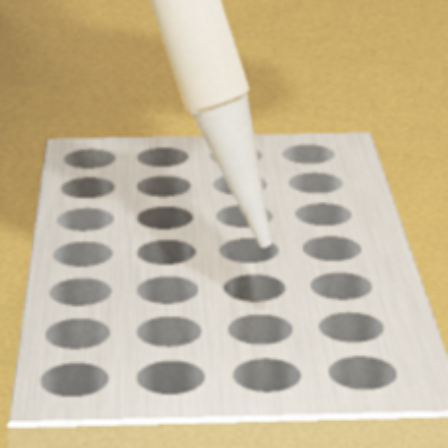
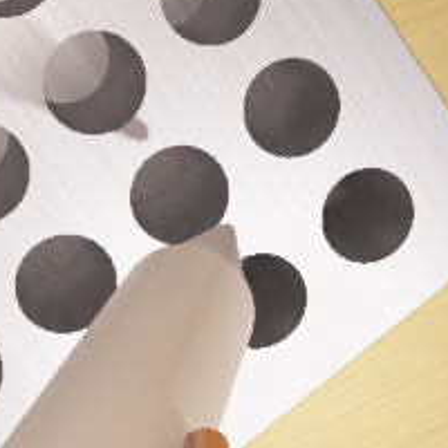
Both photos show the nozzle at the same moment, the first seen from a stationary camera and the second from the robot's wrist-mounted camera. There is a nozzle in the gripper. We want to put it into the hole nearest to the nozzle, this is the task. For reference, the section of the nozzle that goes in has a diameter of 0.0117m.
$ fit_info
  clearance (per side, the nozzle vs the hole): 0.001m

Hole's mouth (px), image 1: (260, 329)
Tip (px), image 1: (265, 245)
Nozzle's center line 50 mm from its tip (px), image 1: (187, 9)
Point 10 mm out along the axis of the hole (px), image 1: (260, 286)
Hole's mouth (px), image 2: (180, 195)
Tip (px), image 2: (226, 232)
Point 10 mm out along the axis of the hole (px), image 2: (197, 211)
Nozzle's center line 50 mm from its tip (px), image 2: (150, 378)
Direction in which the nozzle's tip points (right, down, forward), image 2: [0.15, -0.18, 0.97]
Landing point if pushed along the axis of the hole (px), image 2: (188, 197)
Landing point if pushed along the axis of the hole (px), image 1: (264, 331)

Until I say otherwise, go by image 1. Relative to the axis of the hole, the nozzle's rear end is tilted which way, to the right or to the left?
Left

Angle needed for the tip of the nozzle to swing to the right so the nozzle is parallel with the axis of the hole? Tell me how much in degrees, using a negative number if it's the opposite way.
-18

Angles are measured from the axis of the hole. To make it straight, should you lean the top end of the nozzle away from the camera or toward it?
toward

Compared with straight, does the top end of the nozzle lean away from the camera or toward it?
away

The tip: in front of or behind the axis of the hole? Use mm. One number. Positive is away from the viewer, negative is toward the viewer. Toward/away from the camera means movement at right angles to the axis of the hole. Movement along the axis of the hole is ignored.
-1

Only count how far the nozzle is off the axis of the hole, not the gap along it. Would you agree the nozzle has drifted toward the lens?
Yes

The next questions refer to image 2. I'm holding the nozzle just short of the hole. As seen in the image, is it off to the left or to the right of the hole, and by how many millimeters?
To the right, 1 mm

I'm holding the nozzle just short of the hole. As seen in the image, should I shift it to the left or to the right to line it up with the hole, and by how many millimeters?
To the left, 1 mm

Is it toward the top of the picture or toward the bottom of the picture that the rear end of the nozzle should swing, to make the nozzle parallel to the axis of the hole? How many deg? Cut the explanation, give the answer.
0 deg
